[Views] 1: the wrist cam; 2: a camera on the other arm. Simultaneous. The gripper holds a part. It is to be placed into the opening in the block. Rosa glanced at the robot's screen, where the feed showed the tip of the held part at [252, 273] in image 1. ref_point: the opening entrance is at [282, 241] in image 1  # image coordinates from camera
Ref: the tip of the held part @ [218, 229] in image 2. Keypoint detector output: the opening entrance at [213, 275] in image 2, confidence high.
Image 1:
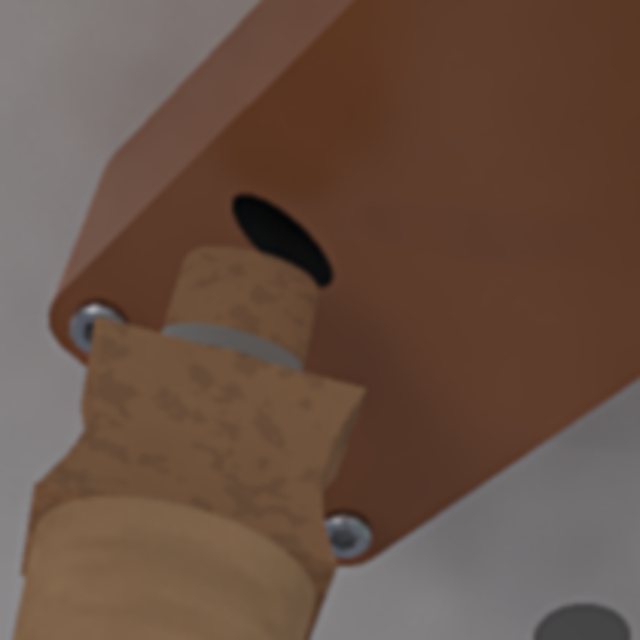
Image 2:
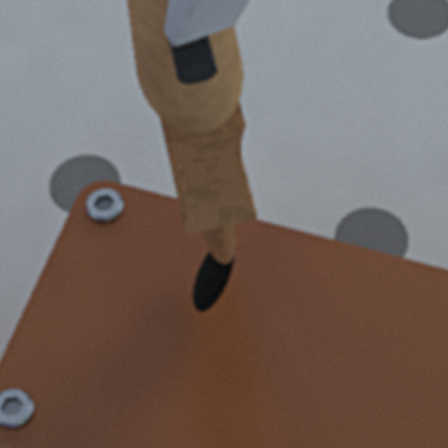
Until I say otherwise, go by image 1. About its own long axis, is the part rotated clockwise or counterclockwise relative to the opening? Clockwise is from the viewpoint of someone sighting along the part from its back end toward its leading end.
Counterclockwise
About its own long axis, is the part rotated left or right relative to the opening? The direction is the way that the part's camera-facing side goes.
Left
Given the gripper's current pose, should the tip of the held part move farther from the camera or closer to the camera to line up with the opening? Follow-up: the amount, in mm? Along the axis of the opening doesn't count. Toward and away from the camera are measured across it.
Farther, 2 mm
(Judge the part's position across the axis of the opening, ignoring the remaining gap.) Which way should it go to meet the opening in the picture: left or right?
Right
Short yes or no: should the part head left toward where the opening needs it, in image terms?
No
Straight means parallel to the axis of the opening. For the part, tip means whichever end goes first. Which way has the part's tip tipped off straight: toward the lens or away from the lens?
Toward the lens, by 2°.
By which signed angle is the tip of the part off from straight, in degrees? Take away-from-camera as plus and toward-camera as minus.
-2°
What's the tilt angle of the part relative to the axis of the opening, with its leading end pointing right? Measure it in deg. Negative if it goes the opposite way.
1
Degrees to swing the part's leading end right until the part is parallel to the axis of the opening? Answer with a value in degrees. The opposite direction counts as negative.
-1
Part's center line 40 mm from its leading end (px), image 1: [177, 560]
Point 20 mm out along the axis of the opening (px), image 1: [259, 353]
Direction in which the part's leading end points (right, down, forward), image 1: [0.18, -0.74, 0.65]
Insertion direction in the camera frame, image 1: [0.15, -0.72, 0.68]
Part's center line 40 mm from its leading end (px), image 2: [189, 69]
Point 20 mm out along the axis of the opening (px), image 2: [206, 209]
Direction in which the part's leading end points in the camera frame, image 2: [0.08, 0.57, 0.82]
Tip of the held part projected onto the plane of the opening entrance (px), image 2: [220, 261]
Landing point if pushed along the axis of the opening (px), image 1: [264, 220]
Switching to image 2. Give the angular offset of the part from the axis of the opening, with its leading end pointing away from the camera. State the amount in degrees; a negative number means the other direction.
-1
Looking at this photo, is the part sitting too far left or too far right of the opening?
It's sitting too far right.
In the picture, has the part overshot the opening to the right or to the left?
It has overshot to the right.
